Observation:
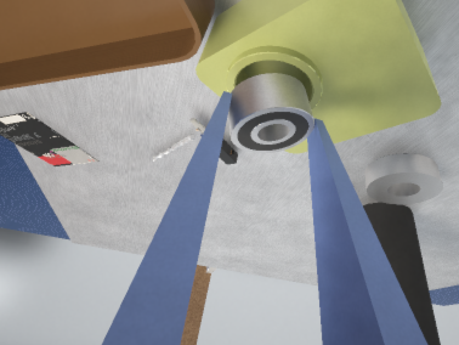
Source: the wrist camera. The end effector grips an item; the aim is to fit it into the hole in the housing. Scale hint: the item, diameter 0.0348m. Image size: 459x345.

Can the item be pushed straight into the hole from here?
No. Tilt the item's back end 15.3 deg left and 2.2 deg closer to the camera, pivoting on its leading end. Shift the item 2.1 mm right. Then push it straight in.
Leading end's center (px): (267,100)
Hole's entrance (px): (273,90)
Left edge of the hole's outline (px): (235,84)
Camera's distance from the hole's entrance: 13.8 cm
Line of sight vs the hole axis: 47.1 deg
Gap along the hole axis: 6.3 mm
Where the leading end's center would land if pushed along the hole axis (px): (269,89)
